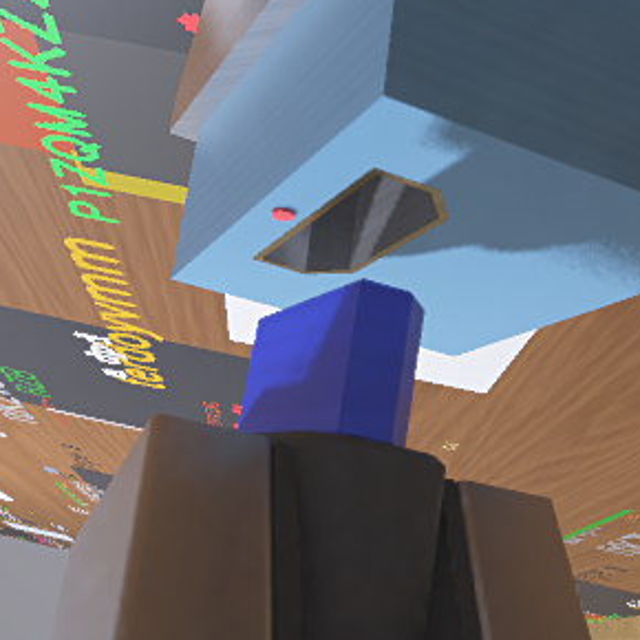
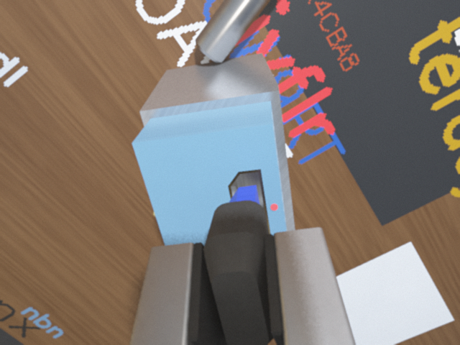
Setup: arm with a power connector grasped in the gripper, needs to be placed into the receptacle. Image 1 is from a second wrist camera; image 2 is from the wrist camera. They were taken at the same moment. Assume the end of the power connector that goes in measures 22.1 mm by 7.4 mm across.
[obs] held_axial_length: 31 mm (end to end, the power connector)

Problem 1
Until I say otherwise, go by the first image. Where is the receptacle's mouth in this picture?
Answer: [352, 233]
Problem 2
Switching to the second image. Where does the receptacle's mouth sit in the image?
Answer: [249, 209]
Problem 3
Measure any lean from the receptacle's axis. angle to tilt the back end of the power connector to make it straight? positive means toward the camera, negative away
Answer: -6°
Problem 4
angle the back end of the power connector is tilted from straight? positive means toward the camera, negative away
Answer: +6°
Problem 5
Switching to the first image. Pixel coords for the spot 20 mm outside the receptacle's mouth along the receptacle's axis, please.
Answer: [325, 457]
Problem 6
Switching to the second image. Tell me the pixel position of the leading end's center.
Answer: [249, 225]
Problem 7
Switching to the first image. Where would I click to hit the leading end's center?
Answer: [342, 309]
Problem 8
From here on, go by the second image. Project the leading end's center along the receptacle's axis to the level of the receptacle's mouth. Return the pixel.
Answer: [250, 209]
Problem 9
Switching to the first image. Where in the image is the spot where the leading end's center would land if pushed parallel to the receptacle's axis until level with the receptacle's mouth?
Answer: [351, 233]
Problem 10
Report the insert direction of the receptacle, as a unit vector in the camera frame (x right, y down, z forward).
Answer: [0.14, -0.93, 0.34]
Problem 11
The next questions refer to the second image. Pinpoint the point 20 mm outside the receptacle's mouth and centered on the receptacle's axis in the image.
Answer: [247, 258]
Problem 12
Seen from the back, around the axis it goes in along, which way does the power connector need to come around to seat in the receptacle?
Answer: Clockwise
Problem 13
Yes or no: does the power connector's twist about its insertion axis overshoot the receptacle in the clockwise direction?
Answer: No
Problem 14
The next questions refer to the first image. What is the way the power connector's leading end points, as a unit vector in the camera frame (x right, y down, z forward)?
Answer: [0.18, -0.95, 0.24]
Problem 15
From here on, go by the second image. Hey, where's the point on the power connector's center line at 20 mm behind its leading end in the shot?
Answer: [244, 273]
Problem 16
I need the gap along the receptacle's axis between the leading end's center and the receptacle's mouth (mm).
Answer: 7 mm
